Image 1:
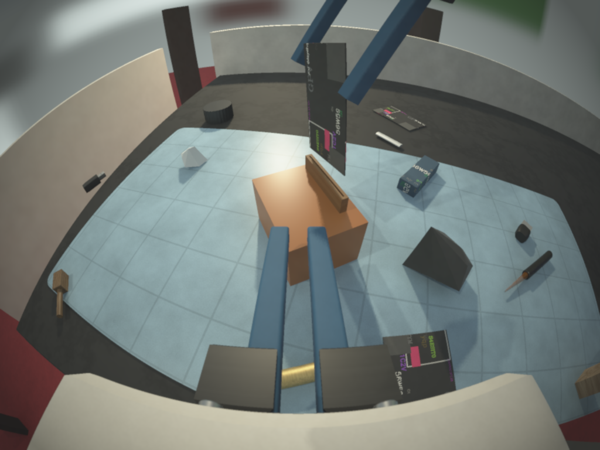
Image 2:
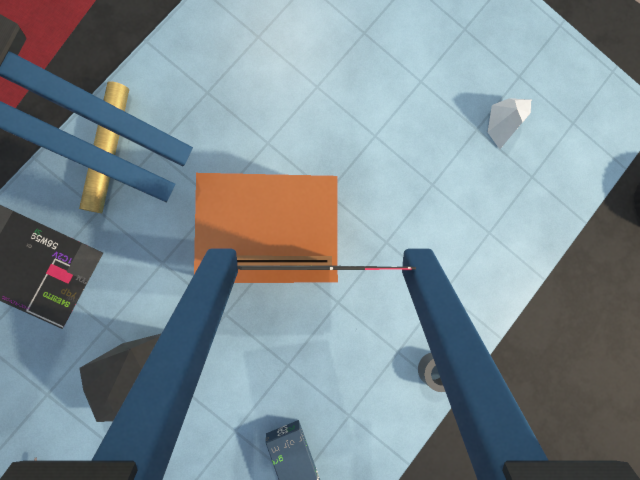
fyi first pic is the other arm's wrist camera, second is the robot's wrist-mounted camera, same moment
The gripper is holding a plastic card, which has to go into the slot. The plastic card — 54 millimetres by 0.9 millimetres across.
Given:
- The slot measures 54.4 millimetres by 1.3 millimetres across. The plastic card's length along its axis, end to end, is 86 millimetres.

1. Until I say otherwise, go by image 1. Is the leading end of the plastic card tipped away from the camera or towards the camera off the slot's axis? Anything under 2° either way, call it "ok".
towards
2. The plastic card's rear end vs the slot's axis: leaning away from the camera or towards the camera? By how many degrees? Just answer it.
away, 8°
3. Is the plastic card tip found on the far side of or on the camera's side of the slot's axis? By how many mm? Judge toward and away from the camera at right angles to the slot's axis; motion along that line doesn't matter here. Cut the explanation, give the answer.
far side, 6 mm
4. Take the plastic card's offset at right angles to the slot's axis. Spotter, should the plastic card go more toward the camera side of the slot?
Yes
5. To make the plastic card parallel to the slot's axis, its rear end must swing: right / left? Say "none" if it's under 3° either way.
right
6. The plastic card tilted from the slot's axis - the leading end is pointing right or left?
right
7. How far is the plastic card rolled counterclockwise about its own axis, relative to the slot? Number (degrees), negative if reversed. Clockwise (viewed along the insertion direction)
0
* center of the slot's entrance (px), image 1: [325, 174]
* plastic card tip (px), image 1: [325, 160]
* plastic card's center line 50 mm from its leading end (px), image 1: [324, 95]
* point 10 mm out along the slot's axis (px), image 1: [325, 163]
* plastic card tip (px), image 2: [286, 266]
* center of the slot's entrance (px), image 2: [276, 261]
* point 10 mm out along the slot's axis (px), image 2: [276, 261]
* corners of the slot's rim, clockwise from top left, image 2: [225, 259], [325, 260], [325, 262], [225, 262]
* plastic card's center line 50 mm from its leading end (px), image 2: [307, 267]
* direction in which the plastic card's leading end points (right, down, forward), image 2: [-0.24, 0.06, 0.97]
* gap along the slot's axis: 9 mm
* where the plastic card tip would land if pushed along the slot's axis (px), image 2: [286, 266]
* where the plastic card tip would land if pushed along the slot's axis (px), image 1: [325, 169]
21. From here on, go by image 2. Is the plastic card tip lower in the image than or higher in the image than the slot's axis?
lower
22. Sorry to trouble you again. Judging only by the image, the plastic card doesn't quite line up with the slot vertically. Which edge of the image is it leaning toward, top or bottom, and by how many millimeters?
Bottom, 3 mm
